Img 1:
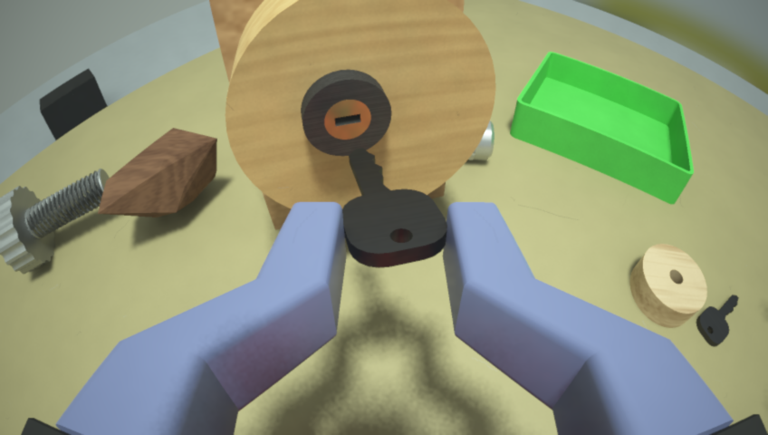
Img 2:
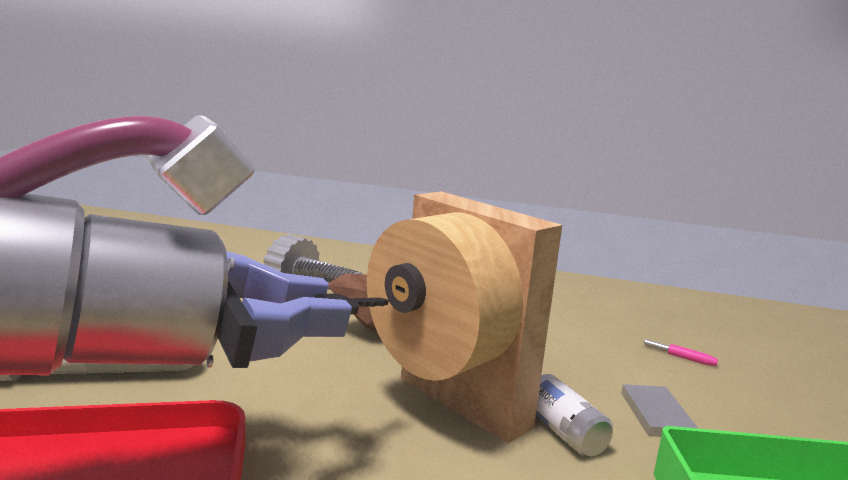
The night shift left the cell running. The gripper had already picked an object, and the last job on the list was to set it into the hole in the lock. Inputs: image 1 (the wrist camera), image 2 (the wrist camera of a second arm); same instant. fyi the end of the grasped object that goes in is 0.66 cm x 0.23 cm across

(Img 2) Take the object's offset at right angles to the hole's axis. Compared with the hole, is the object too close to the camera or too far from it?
Too far

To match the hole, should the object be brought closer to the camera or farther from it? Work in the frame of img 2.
Closer

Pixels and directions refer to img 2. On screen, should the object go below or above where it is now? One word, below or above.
above

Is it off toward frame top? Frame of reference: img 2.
No

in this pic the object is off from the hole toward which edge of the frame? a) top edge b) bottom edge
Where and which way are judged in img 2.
b

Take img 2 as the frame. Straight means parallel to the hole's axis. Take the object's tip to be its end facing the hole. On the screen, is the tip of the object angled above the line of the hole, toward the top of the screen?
No

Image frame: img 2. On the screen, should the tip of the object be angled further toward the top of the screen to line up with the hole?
Yes

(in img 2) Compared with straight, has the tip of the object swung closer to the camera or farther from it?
farther
